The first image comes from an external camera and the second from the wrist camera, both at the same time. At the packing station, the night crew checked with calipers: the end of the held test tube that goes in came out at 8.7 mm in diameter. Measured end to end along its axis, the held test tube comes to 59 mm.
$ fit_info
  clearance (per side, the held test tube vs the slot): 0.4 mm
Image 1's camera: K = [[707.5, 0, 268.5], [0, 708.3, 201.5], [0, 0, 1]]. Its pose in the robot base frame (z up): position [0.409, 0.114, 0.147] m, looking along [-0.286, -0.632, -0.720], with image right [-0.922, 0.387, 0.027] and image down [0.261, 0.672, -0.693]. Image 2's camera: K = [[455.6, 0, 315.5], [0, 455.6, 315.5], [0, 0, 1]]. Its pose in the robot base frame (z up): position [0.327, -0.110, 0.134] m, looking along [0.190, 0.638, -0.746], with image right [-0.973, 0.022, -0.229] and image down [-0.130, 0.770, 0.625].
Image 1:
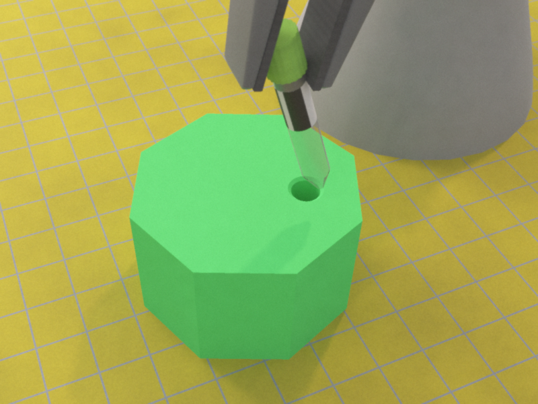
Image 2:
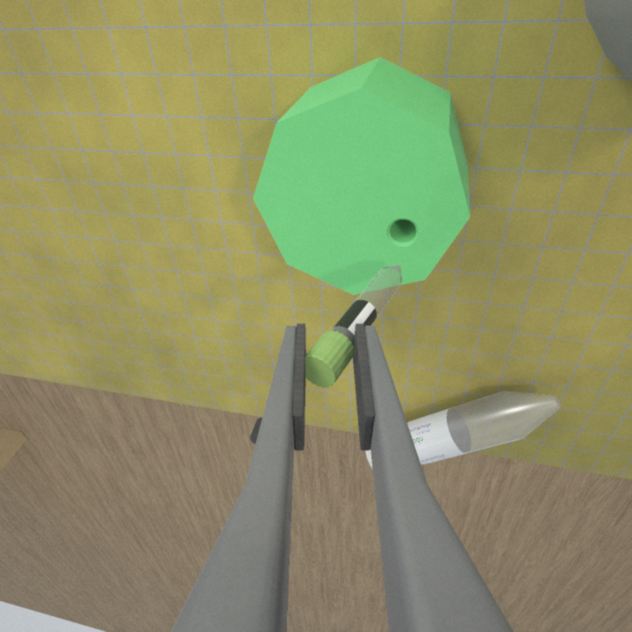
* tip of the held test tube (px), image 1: (320, 186)
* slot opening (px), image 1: (305, 188)
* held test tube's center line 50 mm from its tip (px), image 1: (284, 61)
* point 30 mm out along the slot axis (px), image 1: (312, 115)
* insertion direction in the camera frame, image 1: [-0.03, 0.69, 0.72]
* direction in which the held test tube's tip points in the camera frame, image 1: [0.24, 0.61, 0.76]
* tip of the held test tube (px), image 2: (398, 267)
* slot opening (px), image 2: (402, 232)
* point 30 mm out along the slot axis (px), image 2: (394, 280)
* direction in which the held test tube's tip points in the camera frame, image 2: [0.49, -0.55, 0.68]
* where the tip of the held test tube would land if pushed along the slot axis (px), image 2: (400, 253)
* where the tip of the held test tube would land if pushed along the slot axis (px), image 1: (318, 207)

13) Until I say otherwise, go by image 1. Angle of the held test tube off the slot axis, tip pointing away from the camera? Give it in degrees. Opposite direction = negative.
7

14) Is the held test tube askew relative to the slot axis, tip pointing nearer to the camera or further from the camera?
further

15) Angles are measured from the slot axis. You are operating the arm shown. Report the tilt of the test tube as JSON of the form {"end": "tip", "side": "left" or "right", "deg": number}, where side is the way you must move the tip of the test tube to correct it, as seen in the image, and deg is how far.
{"end": "tip", "side": "left", "deg": 15}

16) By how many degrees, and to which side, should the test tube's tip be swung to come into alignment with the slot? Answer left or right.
15 degrees, left

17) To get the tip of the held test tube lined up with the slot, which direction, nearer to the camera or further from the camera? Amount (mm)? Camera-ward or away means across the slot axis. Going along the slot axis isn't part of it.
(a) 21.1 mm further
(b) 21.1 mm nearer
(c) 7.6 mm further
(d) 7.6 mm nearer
c

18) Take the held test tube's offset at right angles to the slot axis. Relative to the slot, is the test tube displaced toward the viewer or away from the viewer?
Toward the viewer

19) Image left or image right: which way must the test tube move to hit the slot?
Image left

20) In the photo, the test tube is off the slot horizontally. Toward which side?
The right side
